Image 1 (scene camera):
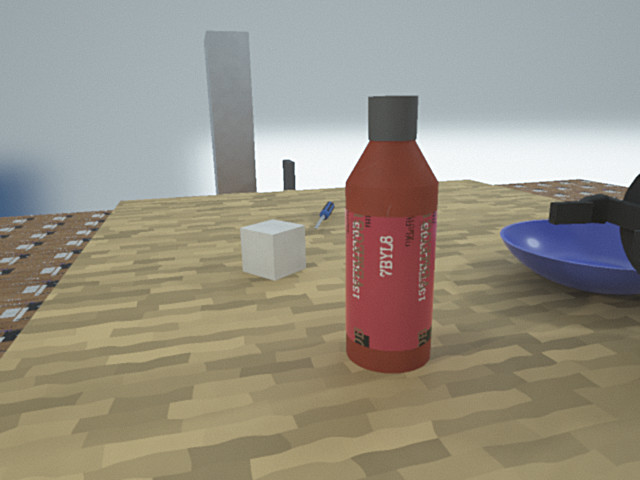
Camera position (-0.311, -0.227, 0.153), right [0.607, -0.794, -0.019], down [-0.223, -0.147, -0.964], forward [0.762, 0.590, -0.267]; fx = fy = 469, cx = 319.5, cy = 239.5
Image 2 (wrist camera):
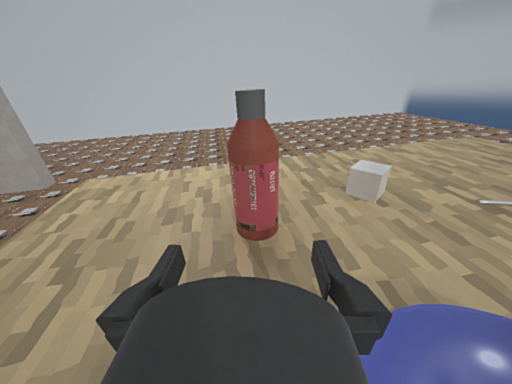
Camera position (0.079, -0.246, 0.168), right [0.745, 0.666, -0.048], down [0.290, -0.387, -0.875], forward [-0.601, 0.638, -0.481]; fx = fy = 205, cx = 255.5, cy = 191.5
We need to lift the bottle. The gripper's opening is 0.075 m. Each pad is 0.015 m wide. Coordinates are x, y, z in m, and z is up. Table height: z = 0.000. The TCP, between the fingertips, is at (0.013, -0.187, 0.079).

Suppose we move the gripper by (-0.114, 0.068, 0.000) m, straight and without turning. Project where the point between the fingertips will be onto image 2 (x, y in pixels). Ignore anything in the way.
(216, 170)

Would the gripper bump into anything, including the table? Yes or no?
Yes
